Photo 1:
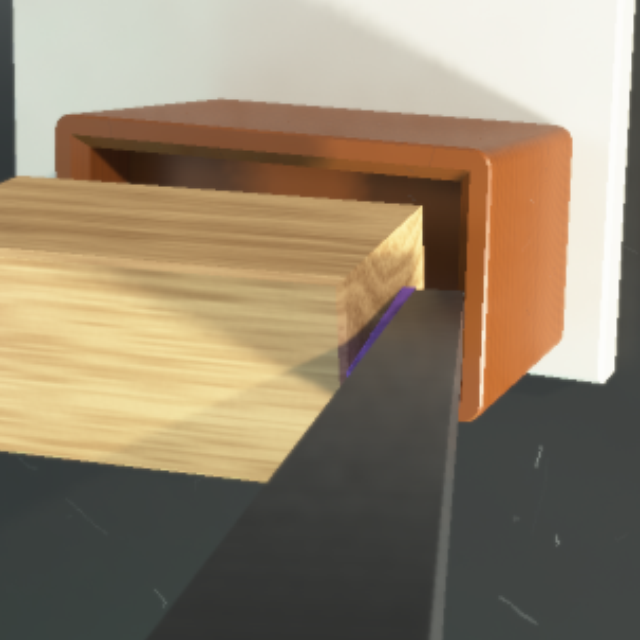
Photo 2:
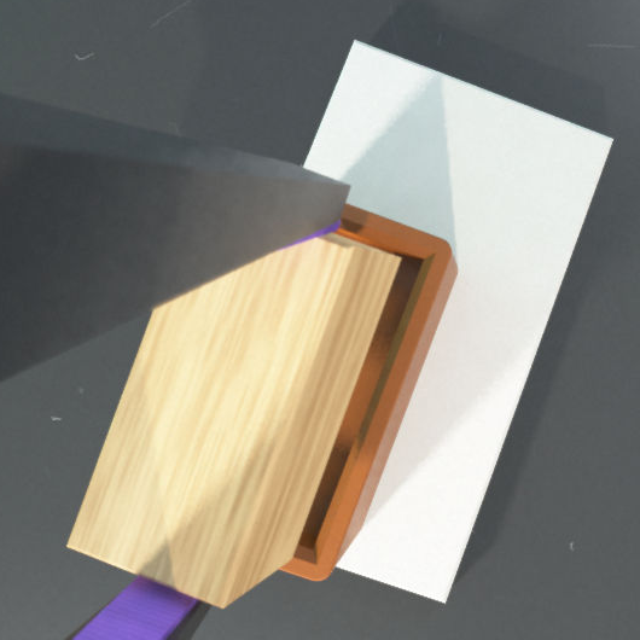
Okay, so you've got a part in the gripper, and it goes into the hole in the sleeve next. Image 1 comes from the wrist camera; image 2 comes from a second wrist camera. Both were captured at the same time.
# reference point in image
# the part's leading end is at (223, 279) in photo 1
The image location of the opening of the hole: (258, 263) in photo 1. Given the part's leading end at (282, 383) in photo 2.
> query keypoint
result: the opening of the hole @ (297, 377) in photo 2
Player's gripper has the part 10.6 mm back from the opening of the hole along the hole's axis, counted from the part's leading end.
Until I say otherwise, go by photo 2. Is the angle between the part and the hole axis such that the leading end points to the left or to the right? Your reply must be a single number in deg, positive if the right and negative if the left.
9.4
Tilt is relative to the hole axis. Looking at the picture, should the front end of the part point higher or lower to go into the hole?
lower
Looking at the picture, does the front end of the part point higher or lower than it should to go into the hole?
higher
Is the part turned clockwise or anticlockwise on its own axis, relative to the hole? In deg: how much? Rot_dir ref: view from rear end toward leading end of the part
0.0°
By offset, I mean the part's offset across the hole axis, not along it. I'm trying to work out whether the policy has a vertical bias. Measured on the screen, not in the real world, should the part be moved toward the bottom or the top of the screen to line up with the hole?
Top
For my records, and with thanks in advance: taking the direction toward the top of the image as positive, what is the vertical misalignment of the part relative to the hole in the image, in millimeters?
-0.8 mm
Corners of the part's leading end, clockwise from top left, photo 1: (28, 179), (418, 209), (422, 381), (48, 343)
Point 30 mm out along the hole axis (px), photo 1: (129, 310)
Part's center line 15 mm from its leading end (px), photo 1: (168, 320)
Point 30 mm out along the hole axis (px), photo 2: (258, 382)
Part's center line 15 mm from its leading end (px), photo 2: (247, 389)
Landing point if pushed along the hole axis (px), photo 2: (294, 381)
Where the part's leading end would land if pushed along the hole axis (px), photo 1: (264, 265)
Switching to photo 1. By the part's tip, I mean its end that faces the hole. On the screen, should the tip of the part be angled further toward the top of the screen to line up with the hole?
No
